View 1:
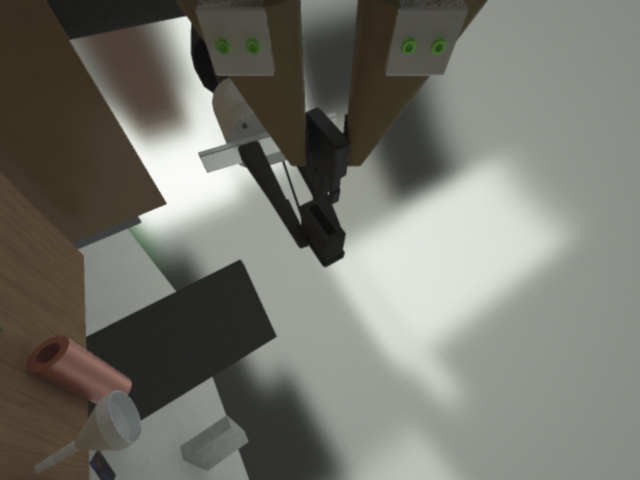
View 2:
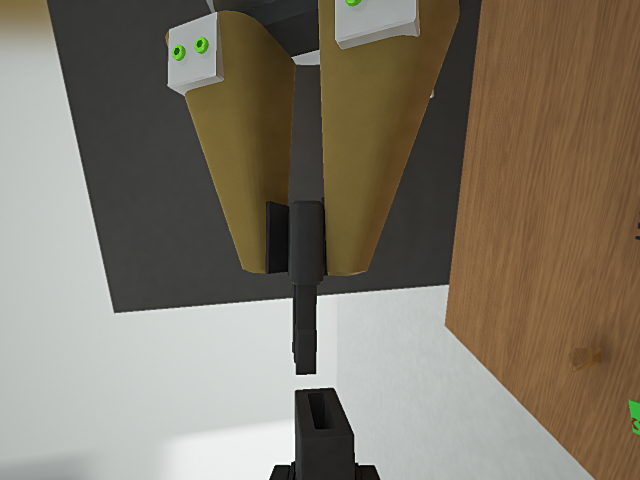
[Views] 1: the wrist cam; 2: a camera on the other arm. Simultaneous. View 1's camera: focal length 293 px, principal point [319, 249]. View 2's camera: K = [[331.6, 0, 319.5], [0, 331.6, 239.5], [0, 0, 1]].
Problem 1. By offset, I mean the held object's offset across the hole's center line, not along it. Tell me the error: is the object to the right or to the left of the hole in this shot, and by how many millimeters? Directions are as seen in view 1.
To the right, 1 millimeter
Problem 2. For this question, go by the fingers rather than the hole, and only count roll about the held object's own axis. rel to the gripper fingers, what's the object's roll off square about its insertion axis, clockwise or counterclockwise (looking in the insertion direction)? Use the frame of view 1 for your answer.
counterclockwise
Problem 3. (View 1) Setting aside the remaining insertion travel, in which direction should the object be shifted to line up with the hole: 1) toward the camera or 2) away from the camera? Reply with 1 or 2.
1
